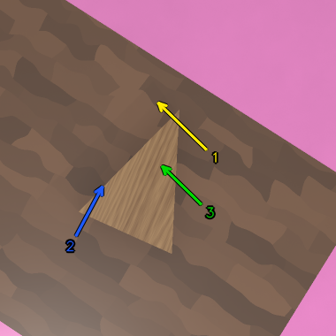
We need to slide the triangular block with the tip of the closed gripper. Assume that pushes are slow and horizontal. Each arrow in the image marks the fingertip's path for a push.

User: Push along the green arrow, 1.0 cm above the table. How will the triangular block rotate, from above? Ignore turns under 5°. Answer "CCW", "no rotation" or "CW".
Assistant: CCW
